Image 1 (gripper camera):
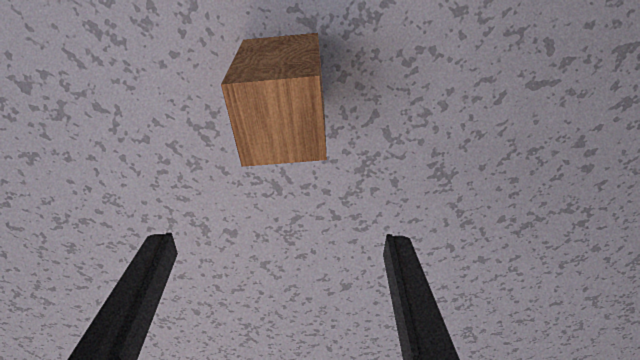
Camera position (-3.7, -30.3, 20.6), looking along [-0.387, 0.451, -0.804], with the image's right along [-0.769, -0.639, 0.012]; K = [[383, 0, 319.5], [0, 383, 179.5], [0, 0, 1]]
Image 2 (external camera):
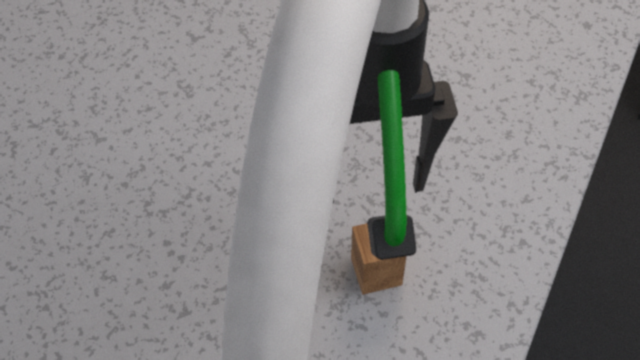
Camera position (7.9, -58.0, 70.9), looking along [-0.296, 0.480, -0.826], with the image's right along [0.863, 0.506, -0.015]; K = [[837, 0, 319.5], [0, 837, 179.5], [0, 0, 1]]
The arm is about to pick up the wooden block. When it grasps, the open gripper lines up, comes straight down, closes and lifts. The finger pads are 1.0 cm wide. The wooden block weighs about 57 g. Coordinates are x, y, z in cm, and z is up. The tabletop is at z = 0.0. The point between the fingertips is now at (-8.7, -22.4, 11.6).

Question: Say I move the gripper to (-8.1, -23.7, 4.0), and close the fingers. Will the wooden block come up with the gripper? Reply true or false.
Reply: true

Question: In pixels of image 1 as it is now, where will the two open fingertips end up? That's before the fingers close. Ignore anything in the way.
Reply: (223, 104) and (370, 106)

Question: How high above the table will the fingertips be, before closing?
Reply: 4.0 cm

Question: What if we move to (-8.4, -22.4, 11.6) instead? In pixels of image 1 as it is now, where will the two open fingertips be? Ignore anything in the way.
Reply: (166, 238) and (377, 239)

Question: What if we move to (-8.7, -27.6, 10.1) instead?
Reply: (270, 112) and (498, 115)

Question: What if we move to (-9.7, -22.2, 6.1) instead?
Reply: (229, 167) and (379, 169)

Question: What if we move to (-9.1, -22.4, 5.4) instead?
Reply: (221, 149) and (370, 150)

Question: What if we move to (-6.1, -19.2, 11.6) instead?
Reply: (62, 261) and (265, 262)

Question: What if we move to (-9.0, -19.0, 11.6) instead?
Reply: (139, 296) and (325, 297)
